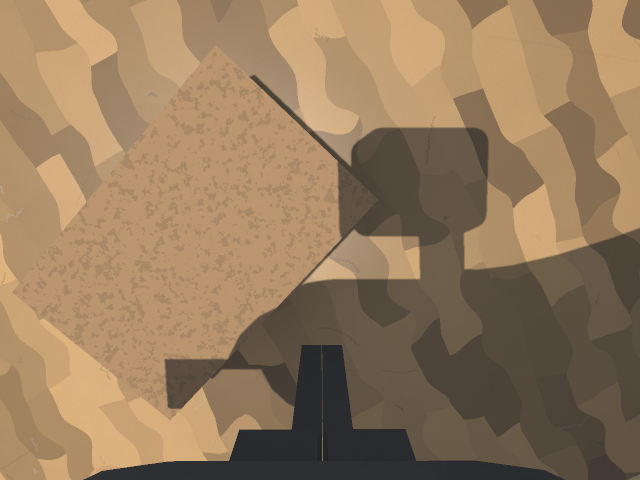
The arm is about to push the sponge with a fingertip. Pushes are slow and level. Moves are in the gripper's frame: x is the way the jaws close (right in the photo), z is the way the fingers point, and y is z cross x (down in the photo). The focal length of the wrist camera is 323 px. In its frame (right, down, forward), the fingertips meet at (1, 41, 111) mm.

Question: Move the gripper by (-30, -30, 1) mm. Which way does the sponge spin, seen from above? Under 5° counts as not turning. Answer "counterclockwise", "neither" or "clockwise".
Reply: neither

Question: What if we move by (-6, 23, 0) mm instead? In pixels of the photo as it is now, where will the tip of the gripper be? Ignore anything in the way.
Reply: (304, 417)

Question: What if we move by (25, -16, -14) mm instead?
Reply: (407, 333)

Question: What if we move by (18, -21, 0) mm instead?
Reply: (374, 299)

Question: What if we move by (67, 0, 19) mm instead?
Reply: (487, 332)

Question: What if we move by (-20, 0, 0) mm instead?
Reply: (264, 358)

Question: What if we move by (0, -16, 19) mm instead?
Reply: (321, 296)
